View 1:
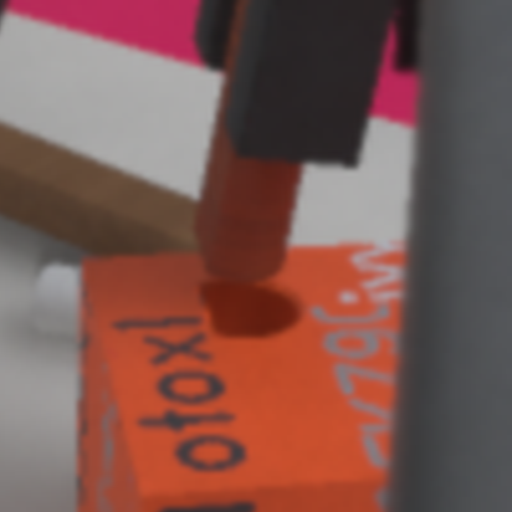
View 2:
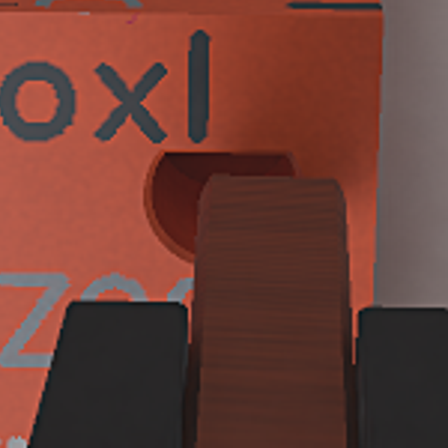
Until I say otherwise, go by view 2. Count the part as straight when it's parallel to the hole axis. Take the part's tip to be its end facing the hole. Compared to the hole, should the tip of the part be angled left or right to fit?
Left.
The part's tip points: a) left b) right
b
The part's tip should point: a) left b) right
a
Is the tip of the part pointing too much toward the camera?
Yes
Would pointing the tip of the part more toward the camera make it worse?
Yes
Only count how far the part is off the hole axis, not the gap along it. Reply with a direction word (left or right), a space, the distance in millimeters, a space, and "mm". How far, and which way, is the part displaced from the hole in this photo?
right 4 mm
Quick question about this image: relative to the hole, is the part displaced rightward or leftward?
It's displaced rightward.
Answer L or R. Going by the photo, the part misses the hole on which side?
R
